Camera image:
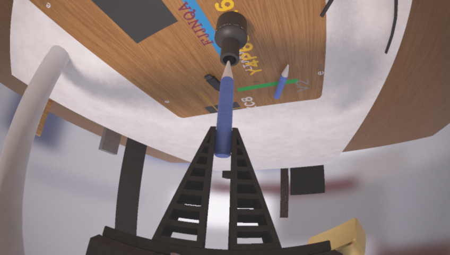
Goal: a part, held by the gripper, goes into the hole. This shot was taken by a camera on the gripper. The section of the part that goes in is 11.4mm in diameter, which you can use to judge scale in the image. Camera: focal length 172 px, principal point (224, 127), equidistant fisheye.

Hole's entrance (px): (229, 60)
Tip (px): (228, 61)
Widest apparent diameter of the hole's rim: 14 px
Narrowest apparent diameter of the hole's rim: 9 px
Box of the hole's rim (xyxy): [222, 55, 236, 64]
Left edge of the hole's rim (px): (222, 59)
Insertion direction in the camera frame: [0.06, -0.92, 0.38]
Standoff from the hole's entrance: 4 mm
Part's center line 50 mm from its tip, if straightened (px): (225, 103)
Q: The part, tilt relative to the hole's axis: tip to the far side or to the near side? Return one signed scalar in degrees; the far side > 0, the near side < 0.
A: 3
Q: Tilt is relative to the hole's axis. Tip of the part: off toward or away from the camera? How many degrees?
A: Away, 3°
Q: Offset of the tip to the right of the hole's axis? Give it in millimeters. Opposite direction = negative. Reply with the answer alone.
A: -1
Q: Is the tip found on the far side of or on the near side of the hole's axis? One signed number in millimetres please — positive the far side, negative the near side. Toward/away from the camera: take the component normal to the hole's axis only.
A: -2
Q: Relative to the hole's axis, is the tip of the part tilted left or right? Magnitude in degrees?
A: 0°
